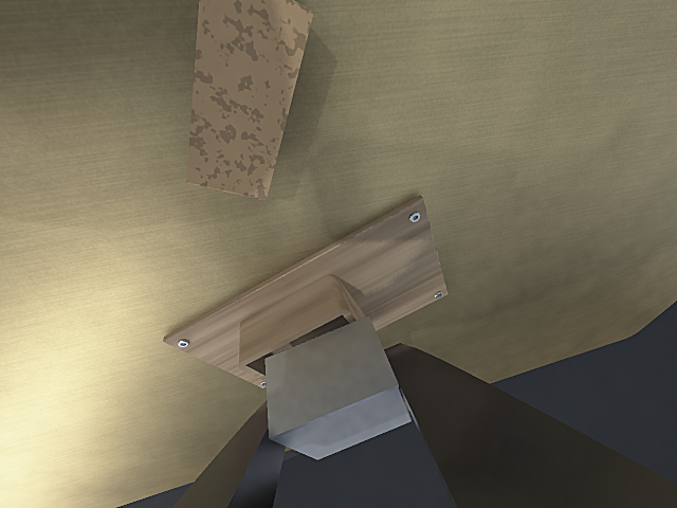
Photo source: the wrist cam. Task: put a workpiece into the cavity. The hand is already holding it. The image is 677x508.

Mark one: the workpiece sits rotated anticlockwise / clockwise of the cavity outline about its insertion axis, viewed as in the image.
clockwise

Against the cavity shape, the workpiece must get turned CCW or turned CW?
CCW

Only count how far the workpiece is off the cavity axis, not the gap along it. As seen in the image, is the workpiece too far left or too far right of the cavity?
Too far right

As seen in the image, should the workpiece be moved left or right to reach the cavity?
Left

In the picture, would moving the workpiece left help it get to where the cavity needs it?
Yes
